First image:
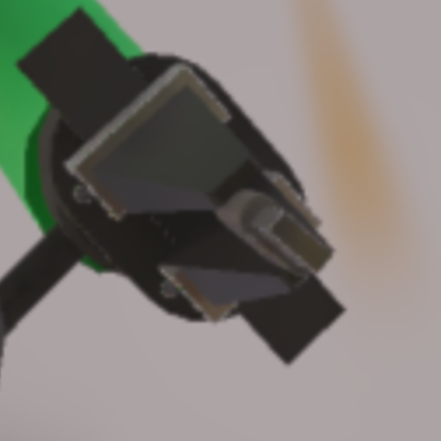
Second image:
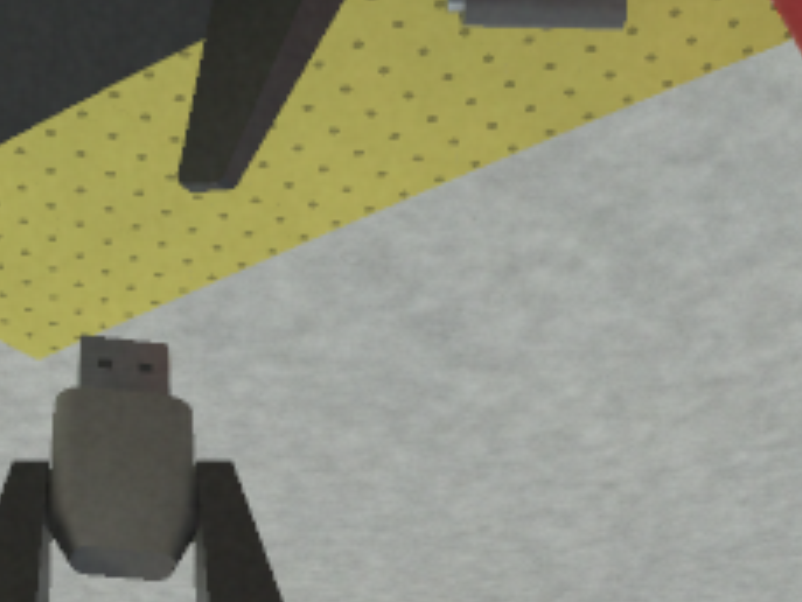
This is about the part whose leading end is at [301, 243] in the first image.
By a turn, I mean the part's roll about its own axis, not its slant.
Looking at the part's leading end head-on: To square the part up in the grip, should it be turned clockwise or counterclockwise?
Clockwise
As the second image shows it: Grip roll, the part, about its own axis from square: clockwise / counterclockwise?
Clockwise
